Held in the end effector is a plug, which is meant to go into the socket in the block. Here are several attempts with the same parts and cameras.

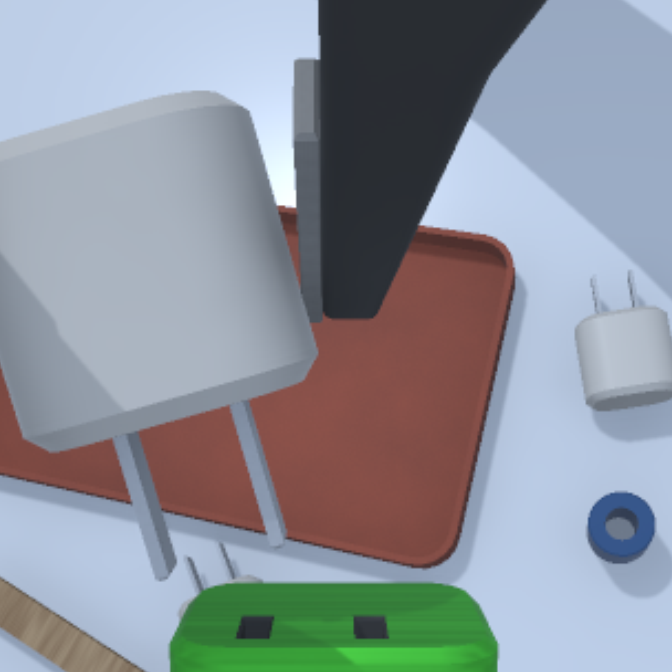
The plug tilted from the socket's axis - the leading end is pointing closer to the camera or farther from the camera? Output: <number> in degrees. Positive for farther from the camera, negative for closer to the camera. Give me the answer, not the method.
-2
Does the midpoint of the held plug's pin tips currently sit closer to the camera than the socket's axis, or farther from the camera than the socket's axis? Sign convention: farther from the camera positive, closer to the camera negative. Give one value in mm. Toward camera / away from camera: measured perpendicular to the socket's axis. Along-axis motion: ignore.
-0.4
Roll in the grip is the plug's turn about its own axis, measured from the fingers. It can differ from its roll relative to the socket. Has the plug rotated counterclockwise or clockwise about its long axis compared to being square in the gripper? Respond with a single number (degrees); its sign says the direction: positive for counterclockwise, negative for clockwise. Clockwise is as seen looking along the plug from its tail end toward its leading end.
0
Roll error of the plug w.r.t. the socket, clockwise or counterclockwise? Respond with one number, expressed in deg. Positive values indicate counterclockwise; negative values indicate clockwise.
0
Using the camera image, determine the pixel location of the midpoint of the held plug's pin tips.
x=223, y=558

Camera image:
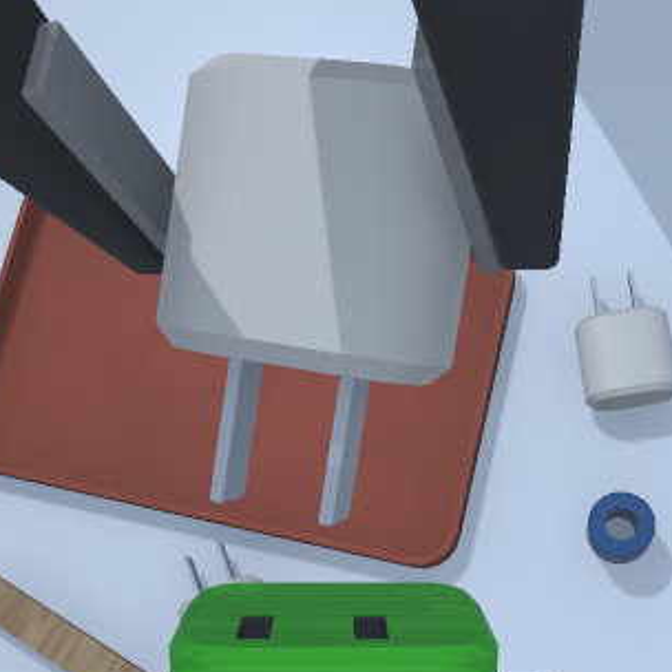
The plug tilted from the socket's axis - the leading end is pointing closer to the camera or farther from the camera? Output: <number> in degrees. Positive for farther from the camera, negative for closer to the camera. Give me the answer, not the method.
-1
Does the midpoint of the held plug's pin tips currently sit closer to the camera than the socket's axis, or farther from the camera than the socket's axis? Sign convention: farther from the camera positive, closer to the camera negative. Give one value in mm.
1.8
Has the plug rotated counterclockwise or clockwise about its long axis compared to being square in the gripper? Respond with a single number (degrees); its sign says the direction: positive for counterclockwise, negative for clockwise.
0
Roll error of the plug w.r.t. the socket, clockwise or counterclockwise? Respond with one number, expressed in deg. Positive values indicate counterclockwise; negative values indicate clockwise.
-18
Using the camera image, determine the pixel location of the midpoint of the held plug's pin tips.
x=279, y=511

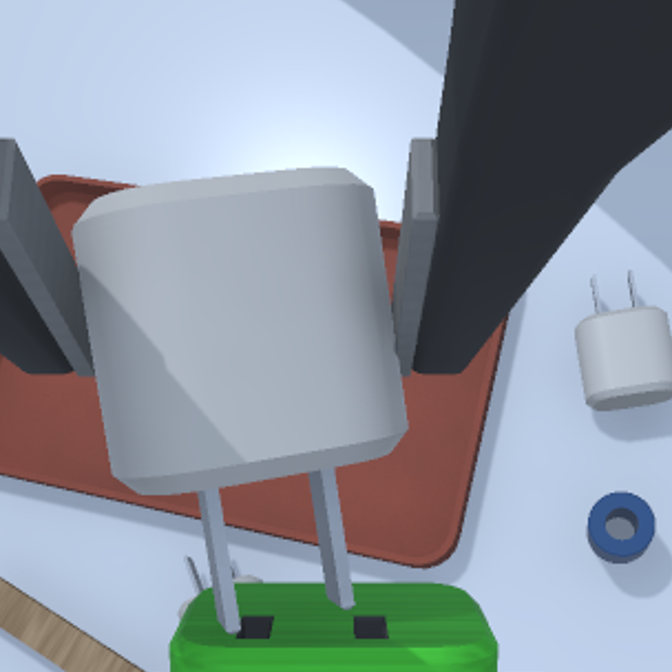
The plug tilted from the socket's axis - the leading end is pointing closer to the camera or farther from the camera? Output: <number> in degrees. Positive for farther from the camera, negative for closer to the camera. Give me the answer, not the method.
-2
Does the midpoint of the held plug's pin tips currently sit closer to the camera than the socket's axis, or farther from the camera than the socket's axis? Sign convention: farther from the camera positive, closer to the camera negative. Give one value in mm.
0.0
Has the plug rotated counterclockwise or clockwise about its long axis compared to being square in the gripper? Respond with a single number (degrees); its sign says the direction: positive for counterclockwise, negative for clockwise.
15
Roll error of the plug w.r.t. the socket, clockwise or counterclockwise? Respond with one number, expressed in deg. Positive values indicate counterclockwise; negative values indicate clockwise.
15
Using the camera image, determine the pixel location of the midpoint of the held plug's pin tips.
x=286, y=616

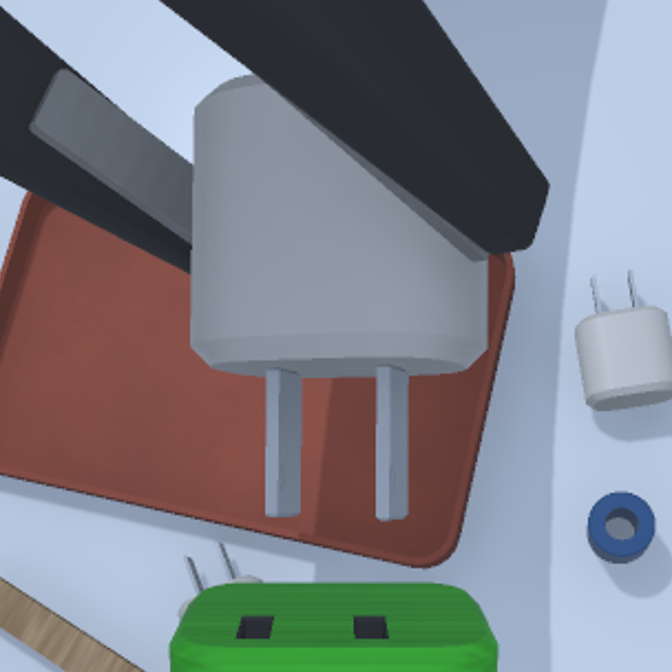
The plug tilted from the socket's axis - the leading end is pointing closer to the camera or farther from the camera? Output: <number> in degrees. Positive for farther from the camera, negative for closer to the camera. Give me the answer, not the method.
-9
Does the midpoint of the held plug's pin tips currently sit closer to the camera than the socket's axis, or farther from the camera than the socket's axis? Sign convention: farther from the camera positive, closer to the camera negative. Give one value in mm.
-0.2
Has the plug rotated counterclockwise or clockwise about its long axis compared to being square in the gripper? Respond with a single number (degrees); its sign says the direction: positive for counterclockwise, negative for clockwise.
28
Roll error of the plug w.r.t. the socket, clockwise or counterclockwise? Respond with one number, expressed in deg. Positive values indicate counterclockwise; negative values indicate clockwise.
-21
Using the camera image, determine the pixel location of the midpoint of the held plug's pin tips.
x=336, y=518

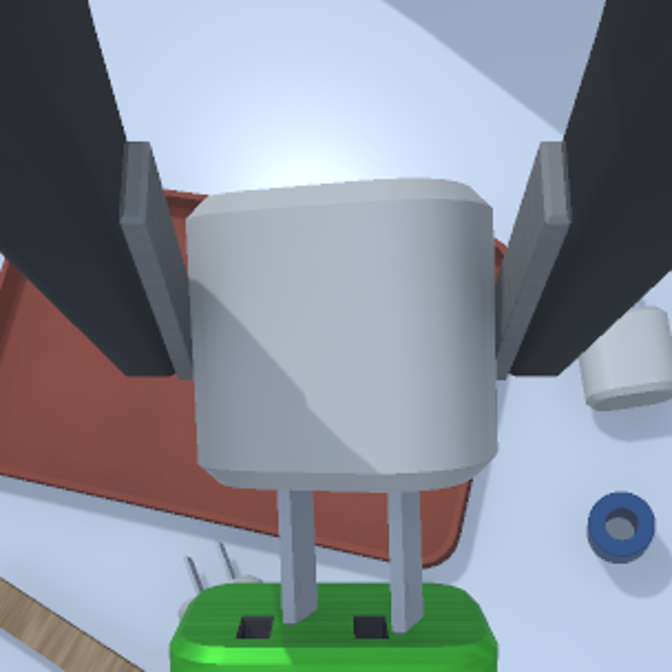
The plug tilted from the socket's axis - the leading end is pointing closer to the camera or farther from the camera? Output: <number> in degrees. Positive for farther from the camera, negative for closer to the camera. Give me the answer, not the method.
0
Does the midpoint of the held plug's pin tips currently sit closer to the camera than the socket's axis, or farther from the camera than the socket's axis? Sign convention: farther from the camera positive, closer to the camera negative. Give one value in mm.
0.2
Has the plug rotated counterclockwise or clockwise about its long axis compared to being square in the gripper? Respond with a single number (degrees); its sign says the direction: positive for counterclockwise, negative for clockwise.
-22
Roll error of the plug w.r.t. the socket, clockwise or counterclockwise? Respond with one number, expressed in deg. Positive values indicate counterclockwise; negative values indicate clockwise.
-22
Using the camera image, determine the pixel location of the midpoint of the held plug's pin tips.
x=353, y=622

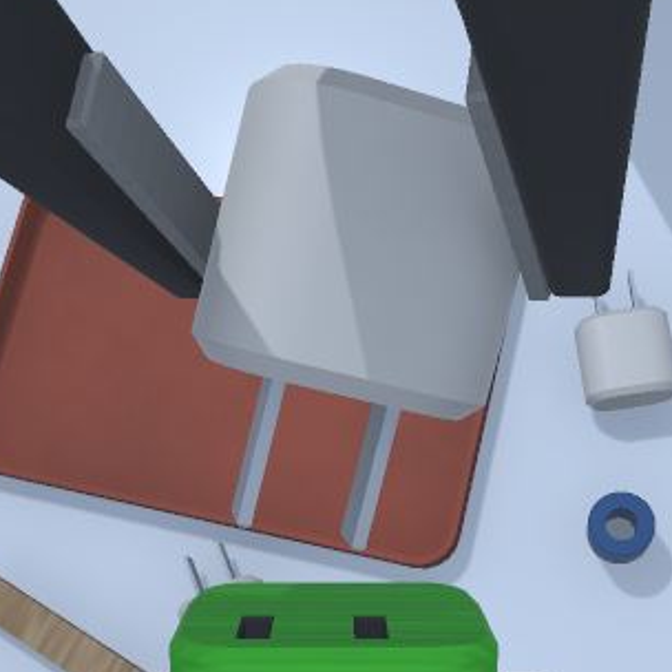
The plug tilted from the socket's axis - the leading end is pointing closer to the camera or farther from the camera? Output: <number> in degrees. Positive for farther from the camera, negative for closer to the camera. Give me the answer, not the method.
-1
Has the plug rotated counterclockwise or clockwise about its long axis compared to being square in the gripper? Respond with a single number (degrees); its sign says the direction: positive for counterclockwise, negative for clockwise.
31
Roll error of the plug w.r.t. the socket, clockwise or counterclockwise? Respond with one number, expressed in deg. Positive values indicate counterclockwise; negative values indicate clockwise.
11
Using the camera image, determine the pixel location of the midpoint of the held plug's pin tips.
x=296, y=533

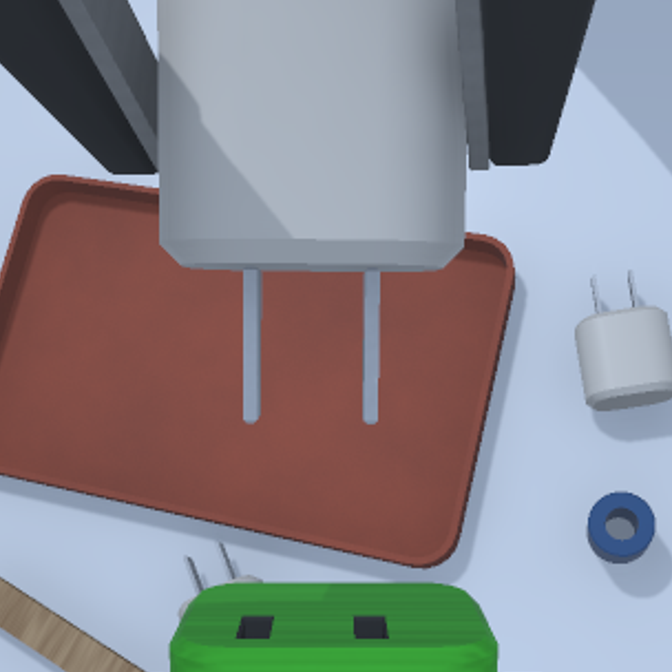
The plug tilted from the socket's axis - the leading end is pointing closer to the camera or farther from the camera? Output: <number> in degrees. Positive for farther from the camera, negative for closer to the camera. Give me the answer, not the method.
0
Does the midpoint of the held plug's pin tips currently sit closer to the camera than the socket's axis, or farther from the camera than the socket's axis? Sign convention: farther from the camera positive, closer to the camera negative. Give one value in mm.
0.2
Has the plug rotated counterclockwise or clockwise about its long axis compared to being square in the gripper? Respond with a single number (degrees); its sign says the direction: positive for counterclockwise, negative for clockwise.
10
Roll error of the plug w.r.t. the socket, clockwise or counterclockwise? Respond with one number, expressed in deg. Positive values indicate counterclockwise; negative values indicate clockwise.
0
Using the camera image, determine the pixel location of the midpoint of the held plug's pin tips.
x=311, y=420

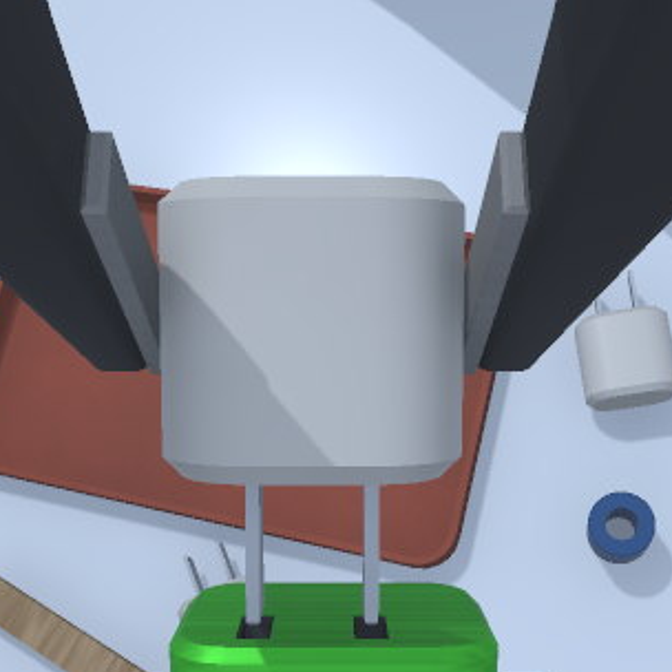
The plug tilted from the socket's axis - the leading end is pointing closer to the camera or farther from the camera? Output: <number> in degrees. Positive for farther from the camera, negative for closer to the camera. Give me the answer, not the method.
0
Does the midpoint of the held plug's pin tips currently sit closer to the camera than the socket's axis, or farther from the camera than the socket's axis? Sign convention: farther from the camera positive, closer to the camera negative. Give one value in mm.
0.0
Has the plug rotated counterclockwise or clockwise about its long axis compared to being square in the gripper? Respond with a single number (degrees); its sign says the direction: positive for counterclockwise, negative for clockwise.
0
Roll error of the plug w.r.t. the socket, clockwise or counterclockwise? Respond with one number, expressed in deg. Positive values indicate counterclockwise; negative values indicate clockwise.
0
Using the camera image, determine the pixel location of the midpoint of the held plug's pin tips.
x=312, y=617
